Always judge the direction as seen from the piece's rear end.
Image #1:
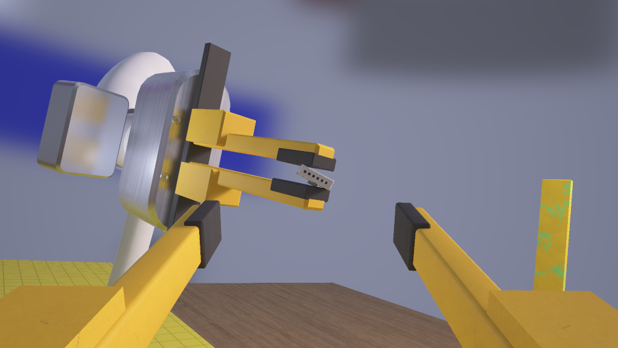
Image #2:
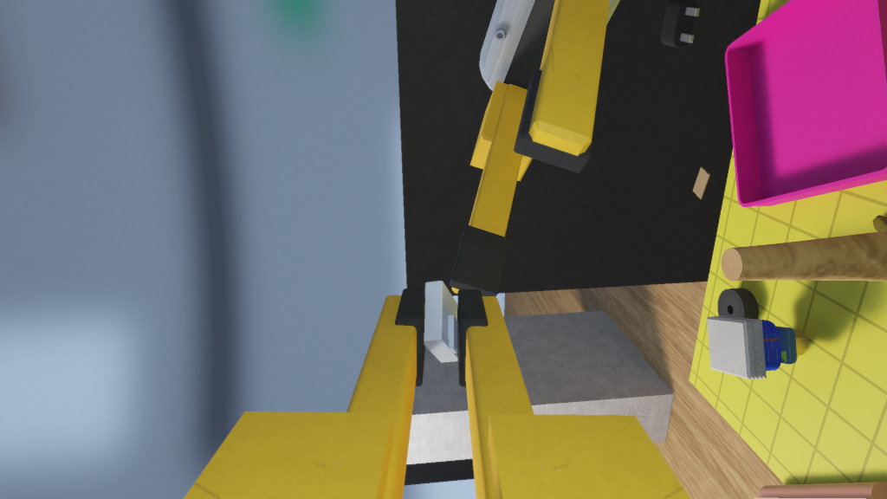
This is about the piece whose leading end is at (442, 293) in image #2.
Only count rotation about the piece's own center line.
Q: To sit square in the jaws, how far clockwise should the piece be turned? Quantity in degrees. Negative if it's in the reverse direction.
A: 17
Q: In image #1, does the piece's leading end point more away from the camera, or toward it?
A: toward
